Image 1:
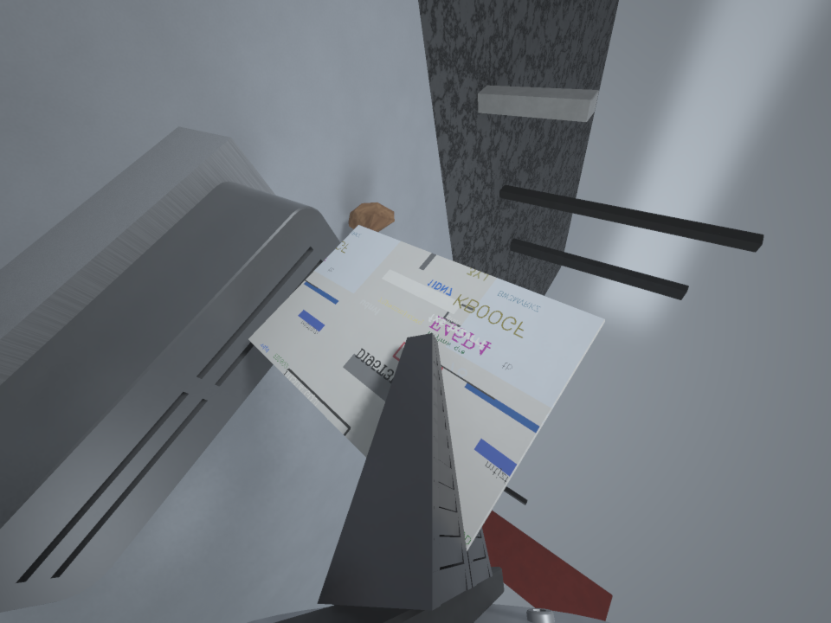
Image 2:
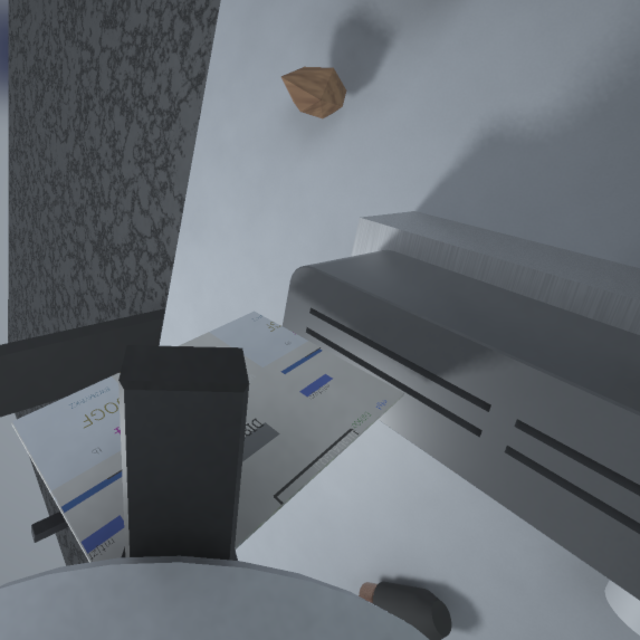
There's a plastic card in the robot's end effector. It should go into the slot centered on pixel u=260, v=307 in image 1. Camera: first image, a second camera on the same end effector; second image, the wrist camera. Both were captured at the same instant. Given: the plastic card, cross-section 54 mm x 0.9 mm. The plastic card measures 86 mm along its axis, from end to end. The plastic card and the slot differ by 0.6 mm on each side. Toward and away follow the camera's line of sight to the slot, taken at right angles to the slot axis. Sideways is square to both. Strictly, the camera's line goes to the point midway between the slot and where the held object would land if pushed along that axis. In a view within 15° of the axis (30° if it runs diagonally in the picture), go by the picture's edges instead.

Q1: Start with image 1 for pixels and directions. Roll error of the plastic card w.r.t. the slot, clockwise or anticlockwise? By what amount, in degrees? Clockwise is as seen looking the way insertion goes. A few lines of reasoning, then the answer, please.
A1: Across its tip, its midline runs from (252, 336) to (356, 228)
Matched to the slot, that would run from (252, 336) to (356, 228)
So it's rolled about 0°
Final answer: 0°

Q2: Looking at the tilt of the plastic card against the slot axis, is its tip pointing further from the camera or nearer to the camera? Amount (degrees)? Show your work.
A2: If it were straight, the plastic card would be seen about 43° from end-on
It's seen about 37° from end-on
Its back end leans 43 - 37 = 6° nearer to the camera, so its tip points further from the camera
Final answer: 6° further

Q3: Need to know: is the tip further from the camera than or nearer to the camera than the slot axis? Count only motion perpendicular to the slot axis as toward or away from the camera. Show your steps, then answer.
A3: Image 1: tip at (307, 279), slot at (260, 307)
Image 2: tip at (318, 347), slot at (378, 372)
Let g be the gap along the axis, d the offset away from image 1's camera, and s the offset downward in image 1
s ≈ -16.1 mm
In image 1 it looks 6.6 mm out along the axis: 0.63 g + 0.77 d + 0.08 s = 6.6
In image 2 it looks 11.7 mm out along the axis: 0.62 g - 0.51 d - 0.6 s = 11.7
Solving: g = 7.0 mm, d = 4.5 mm
Final answer: Further

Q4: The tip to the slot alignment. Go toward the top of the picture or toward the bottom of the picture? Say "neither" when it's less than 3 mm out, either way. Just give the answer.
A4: Down

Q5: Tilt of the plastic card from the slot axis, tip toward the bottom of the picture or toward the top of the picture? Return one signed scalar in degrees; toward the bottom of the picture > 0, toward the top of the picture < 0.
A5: -4

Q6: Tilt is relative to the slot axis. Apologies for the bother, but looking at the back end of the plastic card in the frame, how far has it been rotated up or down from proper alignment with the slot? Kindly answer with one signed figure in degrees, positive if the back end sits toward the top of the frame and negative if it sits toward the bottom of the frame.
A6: -4°
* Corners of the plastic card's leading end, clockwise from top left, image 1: (355, 227), (356, 229), (253, 336), (251, 335)
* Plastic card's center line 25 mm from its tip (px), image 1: (351, 306)
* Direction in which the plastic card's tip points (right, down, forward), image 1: [-0.73, -0.38, 0.57]
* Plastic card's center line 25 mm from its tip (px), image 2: (266, 379)
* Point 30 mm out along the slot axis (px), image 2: (311, 404)
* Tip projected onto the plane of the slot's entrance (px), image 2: (332, 341)
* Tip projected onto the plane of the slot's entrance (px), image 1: (294, 272)
